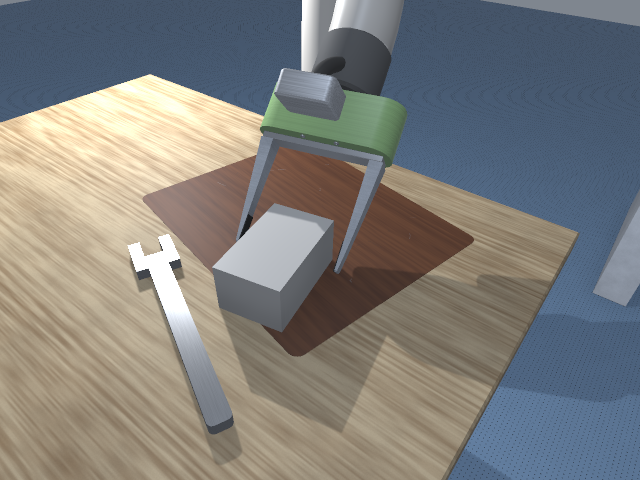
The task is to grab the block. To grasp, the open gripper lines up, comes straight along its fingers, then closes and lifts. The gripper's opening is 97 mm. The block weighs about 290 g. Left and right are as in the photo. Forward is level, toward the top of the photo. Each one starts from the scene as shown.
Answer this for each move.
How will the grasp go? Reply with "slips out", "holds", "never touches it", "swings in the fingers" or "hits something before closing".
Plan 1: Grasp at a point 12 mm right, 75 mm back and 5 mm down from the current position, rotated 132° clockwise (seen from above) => never touches it
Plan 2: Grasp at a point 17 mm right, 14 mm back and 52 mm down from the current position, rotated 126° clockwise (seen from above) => hits something before closing
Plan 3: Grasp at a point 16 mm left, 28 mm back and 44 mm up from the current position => never touches it
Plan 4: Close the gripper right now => holds
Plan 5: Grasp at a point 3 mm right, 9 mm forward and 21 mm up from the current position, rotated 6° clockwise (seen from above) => holds
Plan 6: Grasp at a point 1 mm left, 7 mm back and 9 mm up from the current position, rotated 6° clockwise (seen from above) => holds
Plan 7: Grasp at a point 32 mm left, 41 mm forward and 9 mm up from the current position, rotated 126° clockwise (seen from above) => slips out
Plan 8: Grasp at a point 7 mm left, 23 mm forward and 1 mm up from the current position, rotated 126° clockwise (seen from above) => hits something before closing
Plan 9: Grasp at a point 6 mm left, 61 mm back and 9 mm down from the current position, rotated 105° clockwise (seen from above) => hits something before closing
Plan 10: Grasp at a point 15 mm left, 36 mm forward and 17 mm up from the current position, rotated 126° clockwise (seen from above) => slips out
